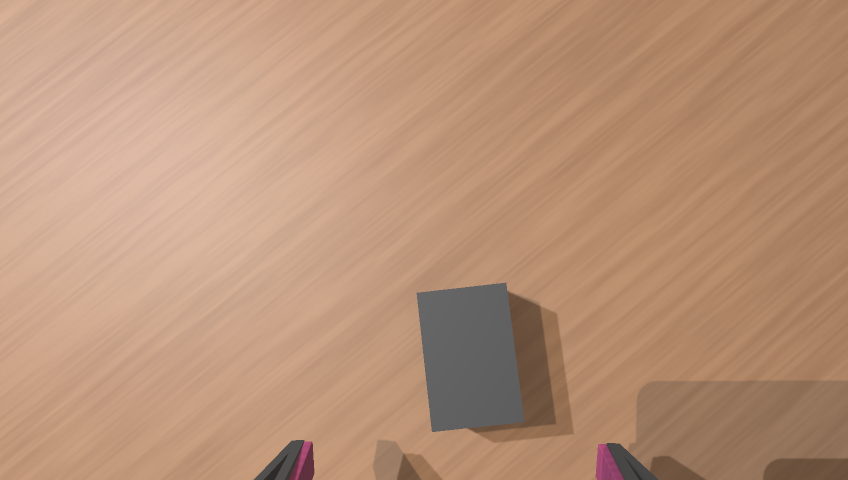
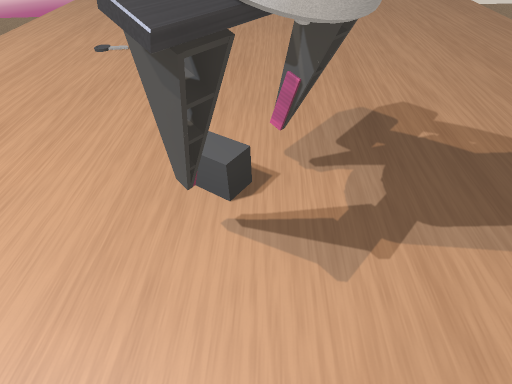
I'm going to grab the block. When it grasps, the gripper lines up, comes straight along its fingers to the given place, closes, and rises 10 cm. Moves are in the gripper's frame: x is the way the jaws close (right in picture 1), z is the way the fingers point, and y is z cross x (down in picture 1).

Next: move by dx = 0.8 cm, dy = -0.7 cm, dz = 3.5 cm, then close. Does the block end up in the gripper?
Yes

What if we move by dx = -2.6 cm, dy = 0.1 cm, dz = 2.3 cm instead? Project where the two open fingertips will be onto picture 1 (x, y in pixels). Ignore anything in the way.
[236, 405] and [472, 407]

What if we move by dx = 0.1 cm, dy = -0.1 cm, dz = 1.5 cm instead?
[331, 417] and [583, 419]

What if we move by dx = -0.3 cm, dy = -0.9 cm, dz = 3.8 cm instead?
[331, 347] and [550, 348]

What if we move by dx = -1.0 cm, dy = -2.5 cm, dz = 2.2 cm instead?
[291, 320] and [540, 320]

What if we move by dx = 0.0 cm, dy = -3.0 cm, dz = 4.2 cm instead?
[340, 276] and [561, 276]
